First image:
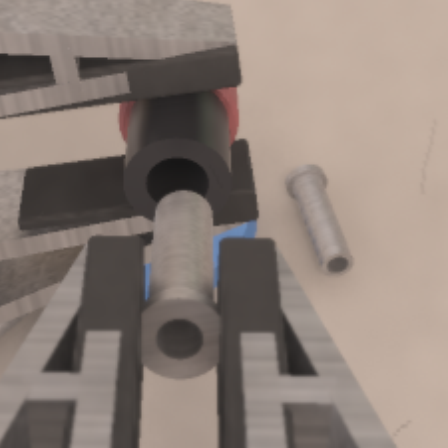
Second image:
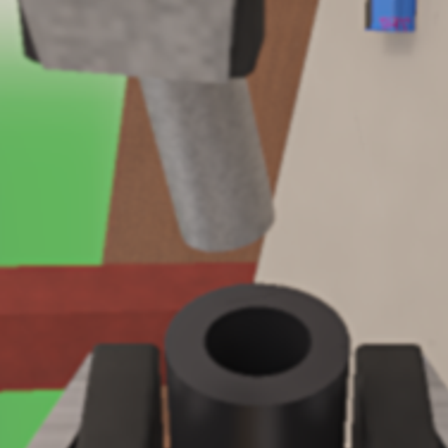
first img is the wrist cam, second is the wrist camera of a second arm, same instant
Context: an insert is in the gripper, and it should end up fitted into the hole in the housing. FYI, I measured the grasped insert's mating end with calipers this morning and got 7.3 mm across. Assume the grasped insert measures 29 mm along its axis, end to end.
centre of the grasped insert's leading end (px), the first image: (183,216)
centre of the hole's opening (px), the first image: (177,183)
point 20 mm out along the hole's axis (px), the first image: (175,278)
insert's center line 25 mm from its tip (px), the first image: (180,319)
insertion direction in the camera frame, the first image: [0.00, -0.56, 0.83]
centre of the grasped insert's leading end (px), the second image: (228,222)
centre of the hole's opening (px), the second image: (257,340)
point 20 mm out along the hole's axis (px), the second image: (258,126)
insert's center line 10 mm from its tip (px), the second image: (200,110)
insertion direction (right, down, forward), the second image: [0.00, 0.83, 0.56]
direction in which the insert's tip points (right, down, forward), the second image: [0.19, 0.83, 0.53]
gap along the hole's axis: 1.07 cm
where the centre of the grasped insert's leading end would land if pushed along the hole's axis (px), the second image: (229,330)
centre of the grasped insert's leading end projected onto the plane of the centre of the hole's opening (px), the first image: (184,169)

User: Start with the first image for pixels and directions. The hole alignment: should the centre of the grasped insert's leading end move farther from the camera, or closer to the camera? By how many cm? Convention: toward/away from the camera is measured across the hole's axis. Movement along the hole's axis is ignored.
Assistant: farther, 0.24 cm

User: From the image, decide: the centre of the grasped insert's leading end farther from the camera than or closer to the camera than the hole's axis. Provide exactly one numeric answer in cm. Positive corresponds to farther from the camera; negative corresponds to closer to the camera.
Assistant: -0.24

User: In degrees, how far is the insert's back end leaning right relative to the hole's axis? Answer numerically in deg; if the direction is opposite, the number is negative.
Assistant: -1

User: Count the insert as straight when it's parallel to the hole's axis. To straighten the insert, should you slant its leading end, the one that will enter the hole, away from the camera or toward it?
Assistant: toward

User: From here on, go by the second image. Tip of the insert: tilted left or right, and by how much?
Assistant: Right by 11°

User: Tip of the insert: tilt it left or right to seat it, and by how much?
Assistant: Left by 11°
